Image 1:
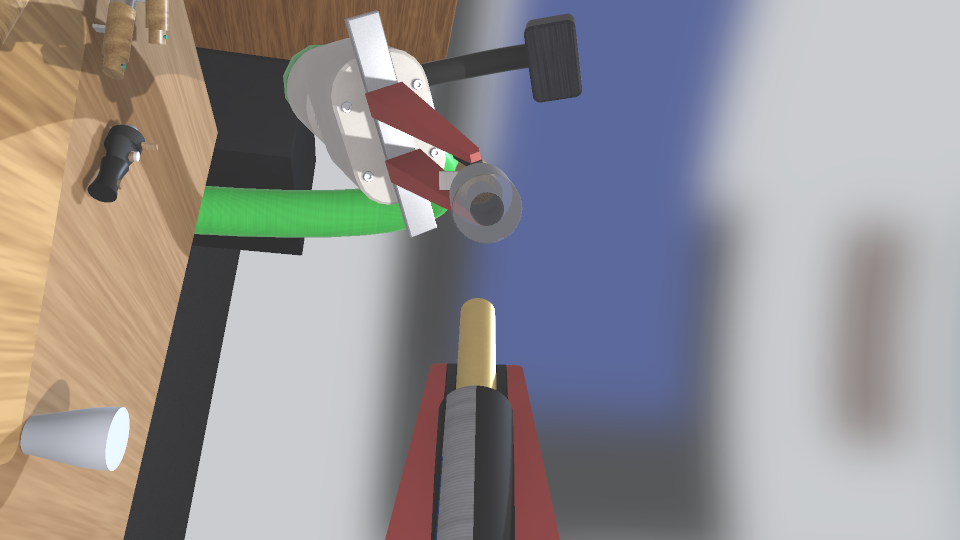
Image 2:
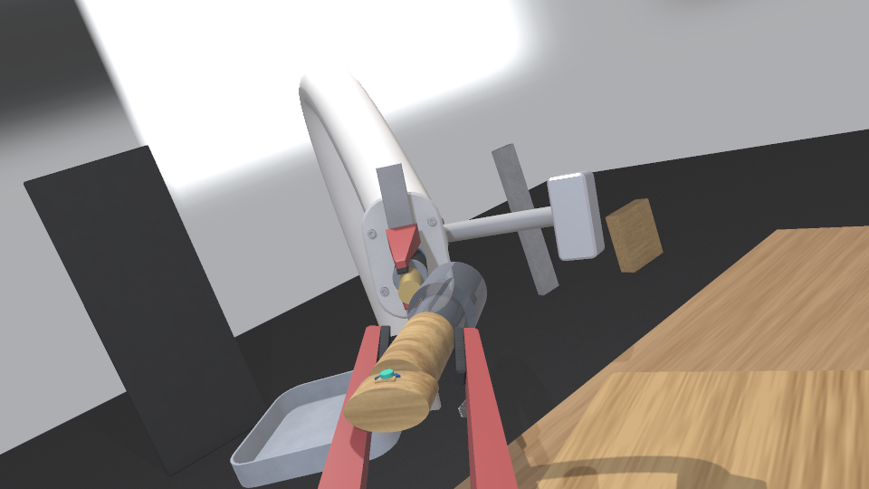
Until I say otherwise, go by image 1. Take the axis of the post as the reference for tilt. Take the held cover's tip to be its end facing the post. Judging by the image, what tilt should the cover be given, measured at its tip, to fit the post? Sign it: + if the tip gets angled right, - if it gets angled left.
-4°

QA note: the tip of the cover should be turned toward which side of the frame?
Left

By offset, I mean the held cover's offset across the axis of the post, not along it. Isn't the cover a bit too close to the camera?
Yes

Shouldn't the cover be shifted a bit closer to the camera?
No

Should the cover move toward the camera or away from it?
away

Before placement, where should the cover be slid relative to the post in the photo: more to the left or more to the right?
It should be slid more to the left.

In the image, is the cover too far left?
No

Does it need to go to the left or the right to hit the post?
left

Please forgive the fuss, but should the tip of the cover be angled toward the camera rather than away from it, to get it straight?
No

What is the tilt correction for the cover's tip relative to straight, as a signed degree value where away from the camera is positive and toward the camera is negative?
+15°
